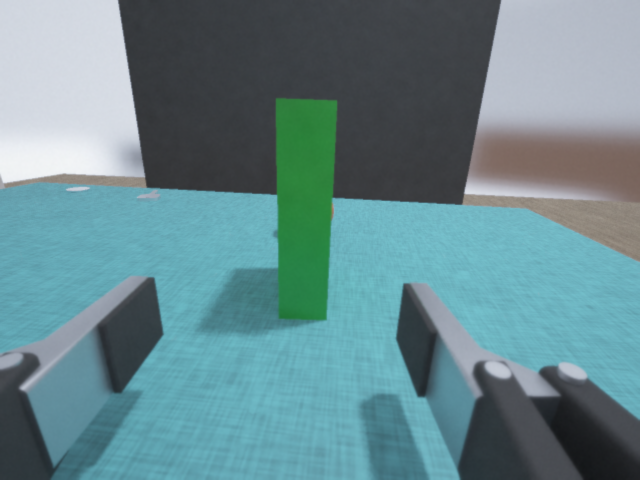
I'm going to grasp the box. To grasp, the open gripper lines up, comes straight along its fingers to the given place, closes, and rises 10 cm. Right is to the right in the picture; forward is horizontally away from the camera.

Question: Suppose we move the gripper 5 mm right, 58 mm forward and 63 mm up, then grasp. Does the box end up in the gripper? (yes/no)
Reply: yes

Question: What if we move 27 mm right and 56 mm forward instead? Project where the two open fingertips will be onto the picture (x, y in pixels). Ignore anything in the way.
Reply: [267, 247] and [426, 252]

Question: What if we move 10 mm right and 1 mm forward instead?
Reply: [189, 306] and [426, 311]
